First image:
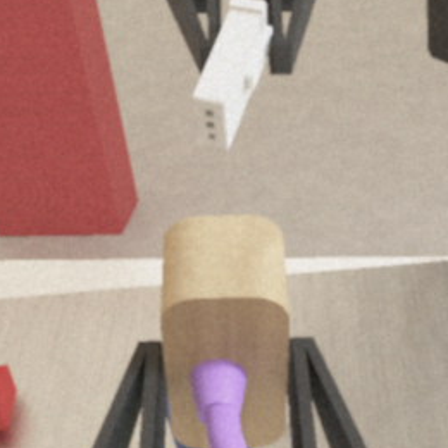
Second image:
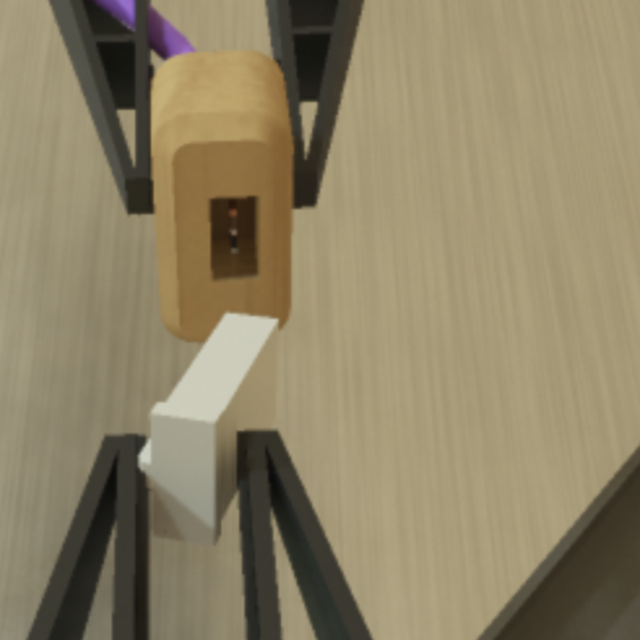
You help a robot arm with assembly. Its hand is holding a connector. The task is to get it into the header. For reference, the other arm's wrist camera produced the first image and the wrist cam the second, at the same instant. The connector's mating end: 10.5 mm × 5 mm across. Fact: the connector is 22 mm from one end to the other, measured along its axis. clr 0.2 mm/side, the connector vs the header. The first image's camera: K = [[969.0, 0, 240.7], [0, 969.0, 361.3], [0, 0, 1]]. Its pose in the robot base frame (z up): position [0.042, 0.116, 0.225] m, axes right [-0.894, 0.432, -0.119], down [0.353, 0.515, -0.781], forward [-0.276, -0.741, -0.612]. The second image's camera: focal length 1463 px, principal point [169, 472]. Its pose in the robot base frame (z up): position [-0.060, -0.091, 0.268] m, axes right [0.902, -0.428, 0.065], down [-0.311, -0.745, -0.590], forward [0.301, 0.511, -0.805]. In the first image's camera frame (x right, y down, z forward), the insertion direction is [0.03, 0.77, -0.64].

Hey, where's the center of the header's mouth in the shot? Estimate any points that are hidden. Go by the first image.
[216, 285]
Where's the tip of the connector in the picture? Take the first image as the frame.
[210, 125]
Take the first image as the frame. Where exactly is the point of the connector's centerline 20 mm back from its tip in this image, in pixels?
[247, 36]
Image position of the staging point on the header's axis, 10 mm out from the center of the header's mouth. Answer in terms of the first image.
[216, 235]
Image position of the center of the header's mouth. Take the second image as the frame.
[234, 239]
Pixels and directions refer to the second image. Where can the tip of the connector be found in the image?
[252, 365]
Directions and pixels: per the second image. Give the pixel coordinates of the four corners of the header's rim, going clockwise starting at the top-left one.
[209, 198], [258, 196], [258, 279], [211, 281]
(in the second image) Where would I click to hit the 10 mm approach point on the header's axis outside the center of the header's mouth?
[238, 290]
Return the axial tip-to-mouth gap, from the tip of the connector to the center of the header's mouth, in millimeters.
29.5 mm
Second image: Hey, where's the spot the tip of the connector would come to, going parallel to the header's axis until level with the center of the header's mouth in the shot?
[238, 200]
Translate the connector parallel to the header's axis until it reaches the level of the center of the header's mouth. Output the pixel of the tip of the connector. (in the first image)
[211, 259]
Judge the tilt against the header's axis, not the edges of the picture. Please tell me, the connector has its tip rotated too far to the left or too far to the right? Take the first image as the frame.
Too far to the left.
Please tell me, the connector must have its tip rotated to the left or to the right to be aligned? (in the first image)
To the right.
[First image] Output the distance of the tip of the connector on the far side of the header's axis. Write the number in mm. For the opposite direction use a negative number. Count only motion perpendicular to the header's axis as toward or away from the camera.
-5.0
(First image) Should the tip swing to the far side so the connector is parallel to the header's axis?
no
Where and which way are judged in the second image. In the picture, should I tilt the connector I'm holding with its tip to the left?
Yes
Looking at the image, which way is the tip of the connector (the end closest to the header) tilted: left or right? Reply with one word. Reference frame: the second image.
right
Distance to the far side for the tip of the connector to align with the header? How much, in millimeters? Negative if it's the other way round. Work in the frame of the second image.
5.0
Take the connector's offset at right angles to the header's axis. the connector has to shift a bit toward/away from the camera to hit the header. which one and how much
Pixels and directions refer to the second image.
away, 5.0 mm
